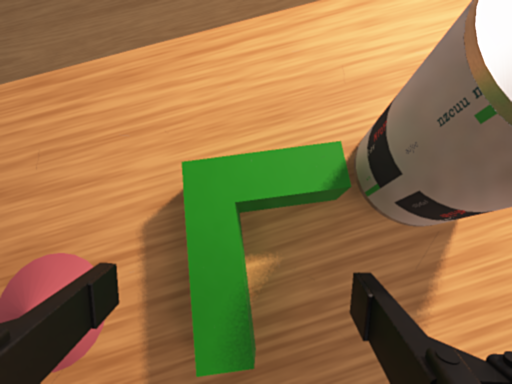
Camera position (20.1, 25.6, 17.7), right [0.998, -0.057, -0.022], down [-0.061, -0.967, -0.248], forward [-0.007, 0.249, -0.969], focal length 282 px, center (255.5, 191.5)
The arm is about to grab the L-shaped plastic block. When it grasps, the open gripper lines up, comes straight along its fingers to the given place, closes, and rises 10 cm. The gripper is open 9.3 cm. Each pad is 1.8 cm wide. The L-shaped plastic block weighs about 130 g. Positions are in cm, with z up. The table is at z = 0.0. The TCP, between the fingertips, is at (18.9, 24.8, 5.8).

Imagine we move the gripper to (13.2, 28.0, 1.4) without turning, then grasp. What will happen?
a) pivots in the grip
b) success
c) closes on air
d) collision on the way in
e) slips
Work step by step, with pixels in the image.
Open fingertips: (63, 226) and (221, 231)
Their height above the table: 1.4 cm
Way in: a finger hits the L-shaped plastic block at (227, 264).
Answer: d

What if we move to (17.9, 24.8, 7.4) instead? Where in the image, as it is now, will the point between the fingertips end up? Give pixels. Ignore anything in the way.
(200, 293)
